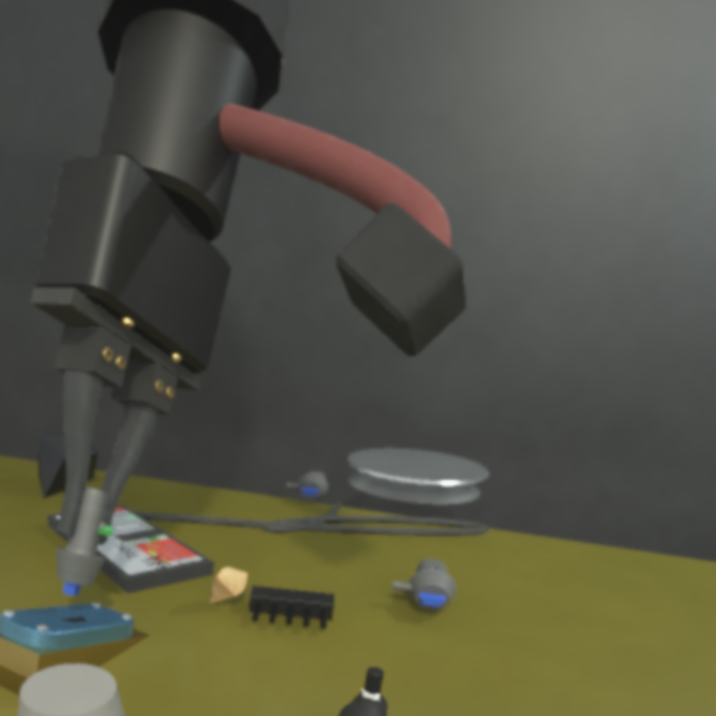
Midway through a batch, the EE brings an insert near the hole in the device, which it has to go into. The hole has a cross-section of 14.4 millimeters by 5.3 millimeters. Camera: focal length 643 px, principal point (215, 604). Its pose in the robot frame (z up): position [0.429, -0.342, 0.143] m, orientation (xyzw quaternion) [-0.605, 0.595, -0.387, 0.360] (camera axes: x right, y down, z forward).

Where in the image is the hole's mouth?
(75, 619)
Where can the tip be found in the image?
(71, 594)
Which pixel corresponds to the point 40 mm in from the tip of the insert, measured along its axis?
(92, 501)
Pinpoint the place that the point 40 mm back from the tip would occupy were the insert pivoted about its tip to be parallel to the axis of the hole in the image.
(87, 500)
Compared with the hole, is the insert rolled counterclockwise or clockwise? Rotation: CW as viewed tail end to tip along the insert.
Counterclockwise
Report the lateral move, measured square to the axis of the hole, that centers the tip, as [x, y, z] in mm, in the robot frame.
[-6.5, -4.3, 0.9]
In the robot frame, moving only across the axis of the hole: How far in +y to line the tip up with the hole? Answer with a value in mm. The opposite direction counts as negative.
-4.3
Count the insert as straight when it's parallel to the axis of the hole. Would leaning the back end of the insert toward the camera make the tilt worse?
No
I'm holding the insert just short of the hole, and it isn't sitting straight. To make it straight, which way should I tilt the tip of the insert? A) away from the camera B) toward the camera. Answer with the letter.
A
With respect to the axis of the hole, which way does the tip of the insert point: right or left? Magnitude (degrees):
Left, 3°
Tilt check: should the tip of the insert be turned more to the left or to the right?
right
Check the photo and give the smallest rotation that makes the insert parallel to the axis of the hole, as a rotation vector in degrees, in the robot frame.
[-3, -7, -1]
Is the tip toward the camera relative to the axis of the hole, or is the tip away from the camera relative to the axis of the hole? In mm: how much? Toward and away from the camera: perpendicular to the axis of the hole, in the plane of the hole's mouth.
Unclear from this view: probably between 1.0 mm away and 14.0 mm away. I'd look again from closer, or from another side.
